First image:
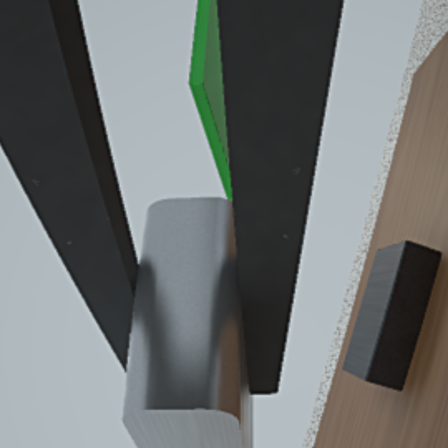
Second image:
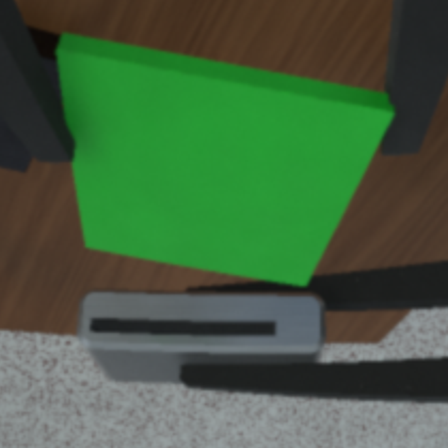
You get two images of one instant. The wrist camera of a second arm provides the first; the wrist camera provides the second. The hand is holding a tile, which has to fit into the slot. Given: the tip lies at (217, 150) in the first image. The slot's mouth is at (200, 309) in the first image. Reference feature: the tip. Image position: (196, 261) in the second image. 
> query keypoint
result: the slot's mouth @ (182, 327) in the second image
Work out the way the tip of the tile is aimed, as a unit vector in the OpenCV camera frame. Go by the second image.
[-0.21, 0.54, 0.81]
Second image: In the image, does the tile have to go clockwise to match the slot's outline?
No.
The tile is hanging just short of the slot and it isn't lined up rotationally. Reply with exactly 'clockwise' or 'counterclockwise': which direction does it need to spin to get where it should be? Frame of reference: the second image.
counterclockwise
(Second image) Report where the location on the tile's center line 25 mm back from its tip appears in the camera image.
(202, 221)
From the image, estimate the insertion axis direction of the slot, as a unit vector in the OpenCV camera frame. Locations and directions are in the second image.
[-0.09, 0.55, 0.83]
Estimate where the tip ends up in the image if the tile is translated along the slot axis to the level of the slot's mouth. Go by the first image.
(208, 292)
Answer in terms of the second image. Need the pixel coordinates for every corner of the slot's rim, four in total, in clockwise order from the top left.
(90, 317), (275, 321), (276, 336), (89, 332)
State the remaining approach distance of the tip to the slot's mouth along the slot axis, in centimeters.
4.98 cm
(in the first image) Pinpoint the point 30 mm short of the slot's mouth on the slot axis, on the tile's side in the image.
(205, 219)
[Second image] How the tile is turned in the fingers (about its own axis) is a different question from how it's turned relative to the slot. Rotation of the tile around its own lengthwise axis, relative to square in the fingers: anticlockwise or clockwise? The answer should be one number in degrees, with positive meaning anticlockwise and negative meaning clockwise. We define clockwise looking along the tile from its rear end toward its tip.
-7
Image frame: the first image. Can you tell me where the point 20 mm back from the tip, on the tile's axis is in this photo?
(219, 101)
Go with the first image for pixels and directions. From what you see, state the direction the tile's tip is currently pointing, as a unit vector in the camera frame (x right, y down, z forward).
[0.02, 0.93, -0.37]
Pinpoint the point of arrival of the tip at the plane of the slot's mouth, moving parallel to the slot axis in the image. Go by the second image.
(208, 319)
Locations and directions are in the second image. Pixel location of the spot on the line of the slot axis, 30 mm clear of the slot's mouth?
(172, 296)
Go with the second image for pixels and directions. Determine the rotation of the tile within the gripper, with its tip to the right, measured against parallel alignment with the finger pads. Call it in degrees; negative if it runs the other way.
-11
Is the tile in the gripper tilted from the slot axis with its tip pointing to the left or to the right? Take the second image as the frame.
Left
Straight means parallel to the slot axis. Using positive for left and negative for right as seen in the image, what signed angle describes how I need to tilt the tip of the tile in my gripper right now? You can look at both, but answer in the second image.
-7°
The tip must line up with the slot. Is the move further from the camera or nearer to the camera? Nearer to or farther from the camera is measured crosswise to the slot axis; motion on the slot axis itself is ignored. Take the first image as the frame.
Further
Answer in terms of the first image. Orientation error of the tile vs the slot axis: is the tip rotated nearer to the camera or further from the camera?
Further
